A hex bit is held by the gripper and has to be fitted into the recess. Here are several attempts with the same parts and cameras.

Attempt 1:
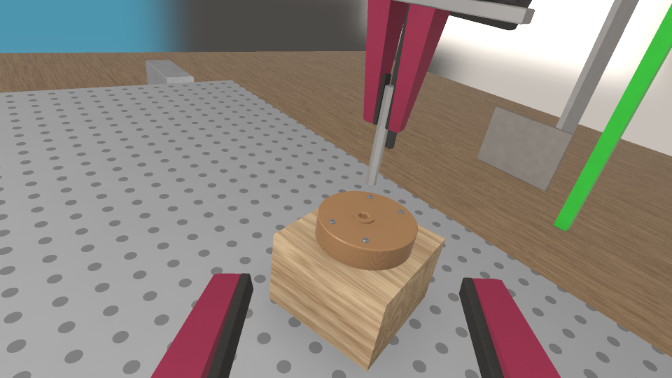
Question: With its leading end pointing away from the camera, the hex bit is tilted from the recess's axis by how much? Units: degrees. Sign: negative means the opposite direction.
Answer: 0

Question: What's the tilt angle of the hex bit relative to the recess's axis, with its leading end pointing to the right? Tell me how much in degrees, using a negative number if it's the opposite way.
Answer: 0

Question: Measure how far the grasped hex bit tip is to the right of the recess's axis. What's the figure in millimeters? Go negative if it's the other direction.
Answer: 0.0

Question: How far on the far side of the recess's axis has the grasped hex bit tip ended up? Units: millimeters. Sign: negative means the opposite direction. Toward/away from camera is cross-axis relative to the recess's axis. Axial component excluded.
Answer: 0.0
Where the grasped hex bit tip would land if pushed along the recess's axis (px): [363, 215]

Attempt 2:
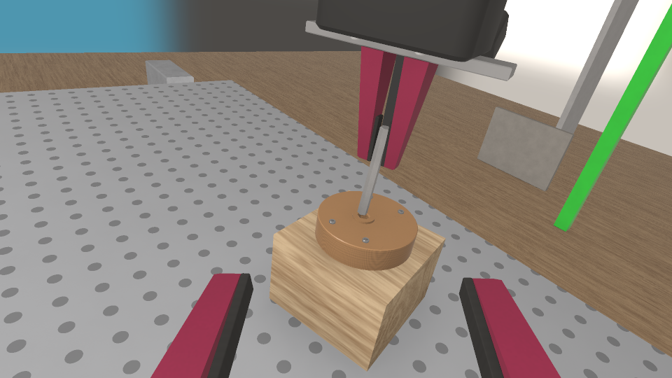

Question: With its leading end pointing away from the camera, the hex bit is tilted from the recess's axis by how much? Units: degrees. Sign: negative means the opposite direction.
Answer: 2

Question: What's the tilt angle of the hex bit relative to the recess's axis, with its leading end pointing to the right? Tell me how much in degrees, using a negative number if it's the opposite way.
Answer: -3

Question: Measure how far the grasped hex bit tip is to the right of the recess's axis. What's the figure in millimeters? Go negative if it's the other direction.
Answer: -1.5

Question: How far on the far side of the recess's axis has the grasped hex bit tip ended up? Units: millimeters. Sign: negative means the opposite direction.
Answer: 2.1
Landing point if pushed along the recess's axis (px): [362, 213]

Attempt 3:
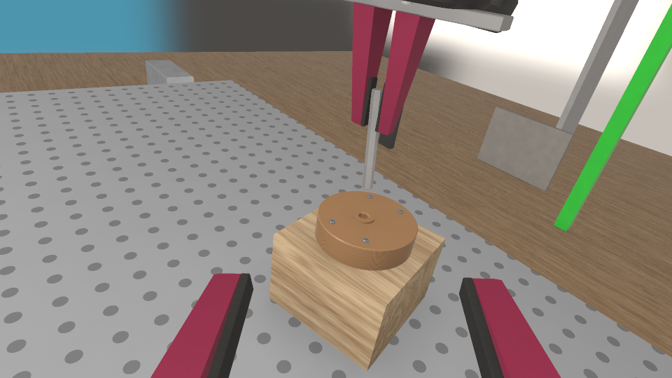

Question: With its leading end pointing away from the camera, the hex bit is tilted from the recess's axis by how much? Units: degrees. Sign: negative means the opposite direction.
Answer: -3

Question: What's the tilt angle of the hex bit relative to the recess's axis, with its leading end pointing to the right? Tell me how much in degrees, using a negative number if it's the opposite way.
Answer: 5

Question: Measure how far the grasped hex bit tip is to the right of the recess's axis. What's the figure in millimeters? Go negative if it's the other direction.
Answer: -1.5

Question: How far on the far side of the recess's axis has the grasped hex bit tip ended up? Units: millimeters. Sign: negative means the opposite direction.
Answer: 2.1
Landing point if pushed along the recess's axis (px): [362, 213]

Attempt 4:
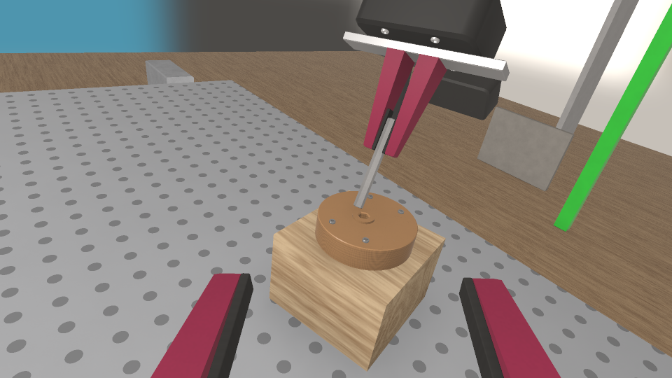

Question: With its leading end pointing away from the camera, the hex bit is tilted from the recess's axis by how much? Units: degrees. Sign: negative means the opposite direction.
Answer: -25

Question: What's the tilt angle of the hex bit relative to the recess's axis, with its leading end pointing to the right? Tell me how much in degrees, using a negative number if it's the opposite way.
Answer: -10

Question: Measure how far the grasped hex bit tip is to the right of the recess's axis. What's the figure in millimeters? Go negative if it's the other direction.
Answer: -5.1

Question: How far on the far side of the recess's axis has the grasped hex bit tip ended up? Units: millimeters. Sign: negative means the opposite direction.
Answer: 5.6
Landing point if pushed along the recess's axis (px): [357, 209]

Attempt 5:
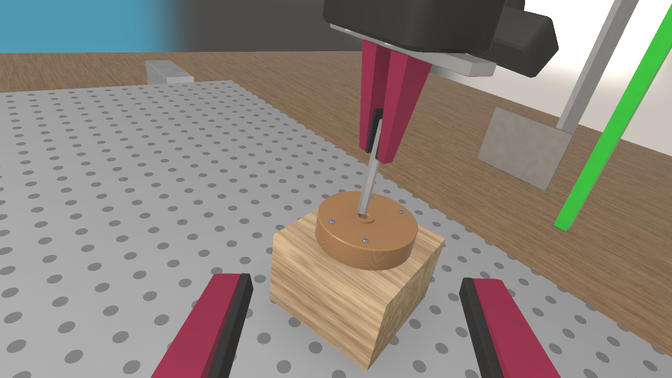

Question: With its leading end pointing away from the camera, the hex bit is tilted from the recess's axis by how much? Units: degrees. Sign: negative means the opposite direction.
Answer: -10

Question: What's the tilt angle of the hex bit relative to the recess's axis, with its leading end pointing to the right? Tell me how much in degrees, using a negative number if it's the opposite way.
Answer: -2

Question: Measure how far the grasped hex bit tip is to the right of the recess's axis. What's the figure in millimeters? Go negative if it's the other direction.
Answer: -1.9
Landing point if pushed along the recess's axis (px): [361, 214]

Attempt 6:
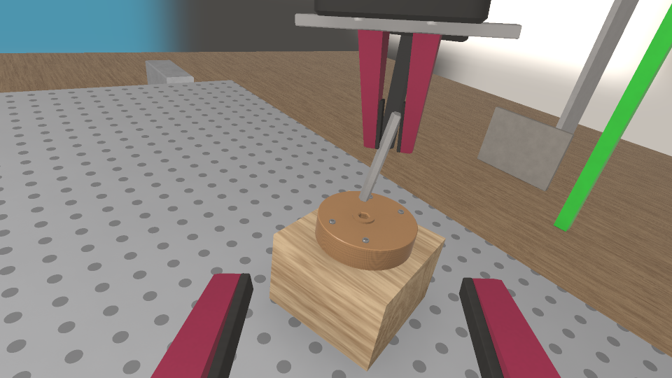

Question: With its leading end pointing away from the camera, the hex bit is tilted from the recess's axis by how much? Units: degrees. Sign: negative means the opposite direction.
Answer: 4

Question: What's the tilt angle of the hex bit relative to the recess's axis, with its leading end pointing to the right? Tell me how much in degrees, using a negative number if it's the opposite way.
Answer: -8

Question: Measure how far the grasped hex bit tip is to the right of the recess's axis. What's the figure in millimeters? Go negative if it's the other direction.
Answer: -2.6

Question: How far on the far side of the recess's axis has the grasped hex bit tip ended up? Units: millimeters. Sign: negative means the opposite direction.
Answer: 2.4
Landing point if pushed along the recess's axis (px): [360, 212]

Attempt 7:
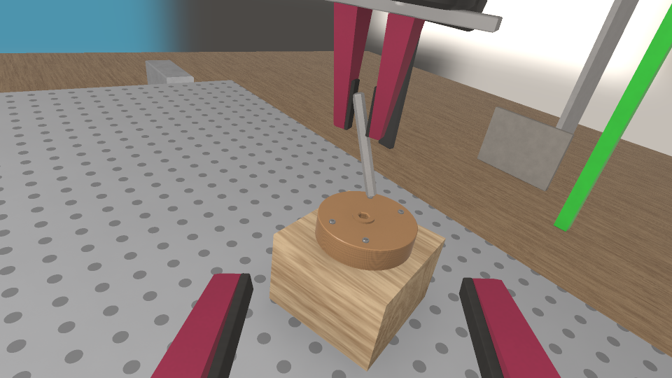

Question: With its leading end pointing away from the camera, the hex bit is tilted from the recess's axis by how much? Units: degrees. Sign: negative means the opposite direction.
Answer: -3

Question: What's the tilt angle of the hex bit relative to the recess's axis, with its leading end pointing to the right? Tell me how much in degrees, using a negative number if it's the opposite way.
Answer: 18

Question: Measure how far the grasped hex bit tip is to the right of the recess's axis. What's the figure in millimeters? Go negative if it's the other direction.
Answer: 2.0

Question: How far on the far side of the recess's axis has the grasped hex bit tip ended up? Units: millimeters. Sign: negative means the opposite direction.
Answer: -7.2
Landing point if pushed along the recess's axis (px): [365, 222]

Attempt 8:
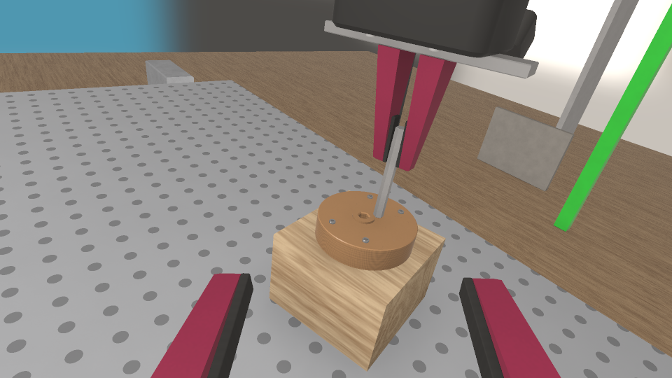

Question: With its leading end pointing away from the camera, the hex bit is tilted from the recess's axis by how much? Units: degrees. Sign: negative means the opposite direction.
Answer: 2

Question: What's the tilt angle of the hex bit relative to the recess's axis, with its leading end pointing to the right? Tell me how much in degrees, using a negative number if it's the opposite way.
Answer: -1

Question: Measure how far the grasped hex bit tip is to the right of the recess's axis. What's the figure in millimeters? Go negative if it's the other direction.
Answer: 9.1

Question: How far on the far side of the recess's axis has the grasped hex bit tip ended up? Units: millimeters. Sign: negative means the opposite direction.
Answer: -0.5
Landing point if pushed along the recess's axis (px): [377, 218]
